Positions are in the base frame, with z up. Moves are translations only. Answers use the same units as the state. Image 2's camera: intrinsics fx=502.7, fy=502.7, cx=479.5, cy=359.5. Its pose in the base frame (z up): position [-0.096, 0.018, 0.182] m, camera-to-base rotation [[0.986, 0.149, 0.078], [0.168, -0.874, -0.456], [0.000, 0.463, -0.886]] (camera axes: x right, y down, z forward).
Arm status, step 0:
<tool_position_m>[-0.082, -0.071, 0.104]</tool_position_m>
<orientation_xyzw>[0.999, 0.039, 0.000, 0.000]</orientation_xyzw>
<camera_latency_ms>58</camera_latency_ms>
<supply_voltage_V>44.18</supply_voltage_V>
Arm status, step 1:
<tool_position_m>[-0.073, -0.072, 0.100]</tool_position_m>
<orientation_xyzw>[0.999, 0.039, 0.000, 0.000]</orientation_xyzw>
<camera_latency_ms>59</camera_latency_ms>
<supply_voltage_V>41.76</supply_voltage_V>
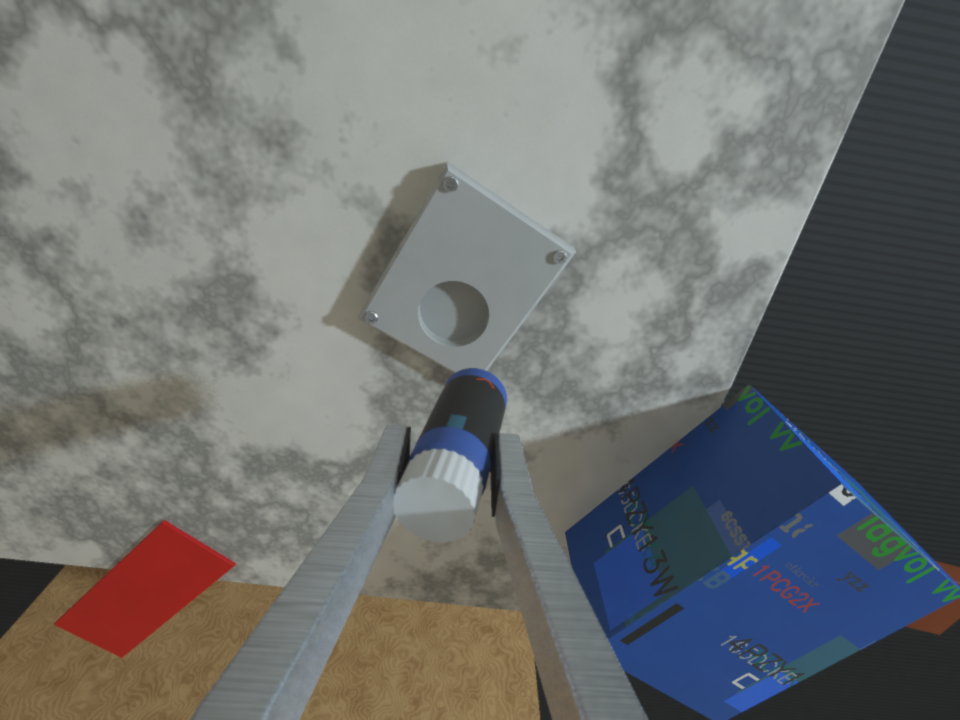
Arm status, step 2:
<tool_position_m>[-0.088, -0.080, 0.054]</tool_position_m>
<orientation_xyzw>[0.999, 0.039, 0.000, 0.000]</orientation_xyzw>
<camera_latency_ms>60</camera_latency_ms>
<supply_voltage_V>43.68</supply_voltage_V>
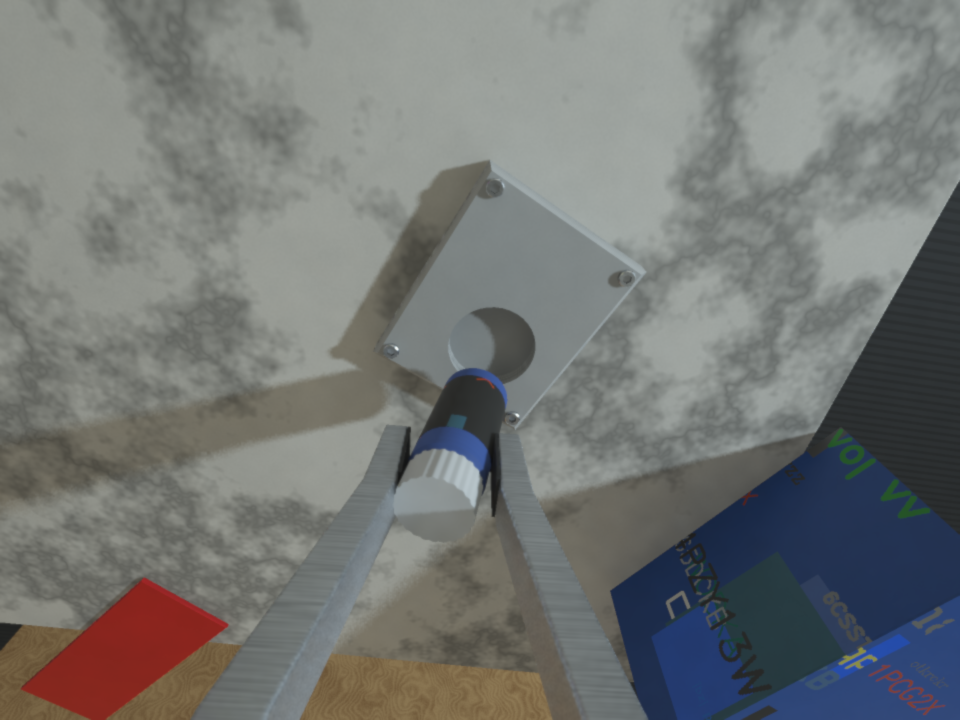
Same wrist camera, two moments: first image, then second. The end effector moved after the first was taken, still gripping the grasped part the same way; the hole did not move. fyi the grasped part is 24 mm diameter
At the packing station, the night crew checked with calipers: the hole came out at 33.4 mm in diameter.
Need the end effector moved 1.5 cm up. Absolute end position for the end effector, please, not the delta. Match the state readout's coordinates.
[-0.088, -0.080, 0.069]
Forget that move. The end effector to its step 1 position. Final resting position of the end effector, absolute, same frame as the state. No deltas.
[-0.073, -0.072, 0.100]
